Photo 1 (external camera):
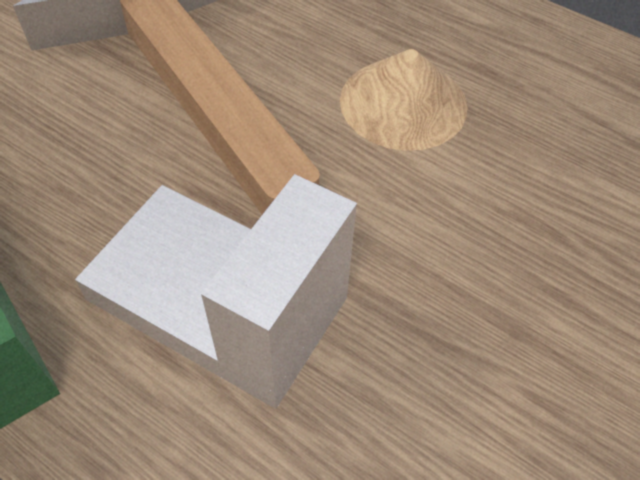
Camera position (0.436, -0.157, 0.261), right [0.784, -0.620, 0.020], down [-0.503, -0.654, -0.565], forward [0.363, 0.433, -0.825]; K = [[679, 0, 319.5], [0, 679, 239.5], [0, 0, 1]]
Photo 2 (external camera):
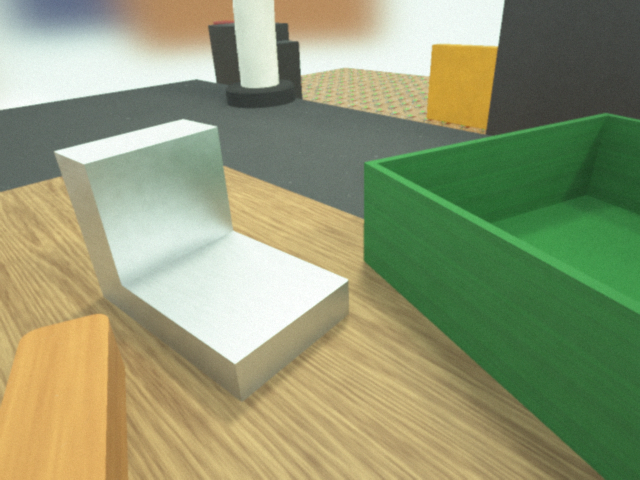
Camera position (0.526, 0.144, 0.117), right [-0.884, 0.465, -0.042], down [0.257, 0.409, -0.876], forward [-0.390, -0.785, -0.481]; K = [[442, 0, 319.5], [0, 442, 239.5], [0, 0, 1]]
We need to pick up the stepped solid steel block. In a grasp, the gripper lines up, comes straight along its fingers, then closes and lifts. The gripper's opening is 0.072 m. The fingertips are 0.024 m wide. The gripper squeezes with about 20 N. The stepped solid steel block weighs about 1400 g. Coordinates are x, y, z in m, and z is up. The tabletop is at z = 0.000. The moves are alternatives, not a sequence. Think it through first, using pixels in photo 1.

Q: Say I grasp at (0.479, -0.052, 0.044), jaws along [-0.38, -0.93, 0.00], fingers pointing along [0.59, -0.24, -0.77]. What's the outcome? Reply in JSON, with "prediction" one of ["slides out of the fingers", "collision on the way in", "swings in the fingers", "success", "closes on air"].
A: Open fingertips: (198, 248) and (238, 426)
Their height above the table: 0.044 m
Way in: clear.
The fingers overlap it by 0.017 m from their tips.
They meet a corner or a slope.
That's too steep for friction to hold.
Answer: {"prediction": "slides out of the fingers"}

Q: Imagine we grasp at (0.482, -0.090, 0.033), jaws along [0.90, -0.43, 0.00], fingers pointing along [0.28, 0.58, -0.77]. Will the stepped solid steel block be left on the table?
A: Open fingertips: (183, 441) and (388, 397)
Their height above the table: 0.033 m
Way in: clear.
Between the pads: nothing. They close 0.011 m to the side of it.
Answer: Yes
